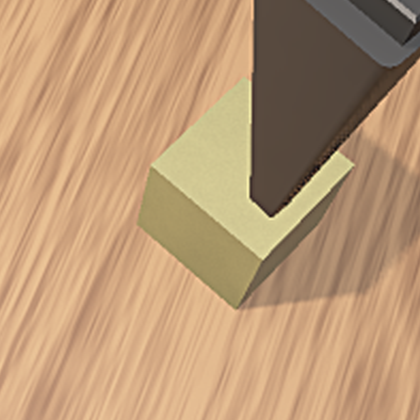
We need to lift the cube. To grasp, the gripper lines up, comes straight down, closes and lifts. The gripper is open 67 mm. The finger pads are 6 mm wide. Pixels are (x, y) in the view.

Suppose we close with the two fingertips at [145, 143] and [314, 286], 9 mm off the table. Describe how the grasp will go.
It's held firmly, and lifts cleanly.
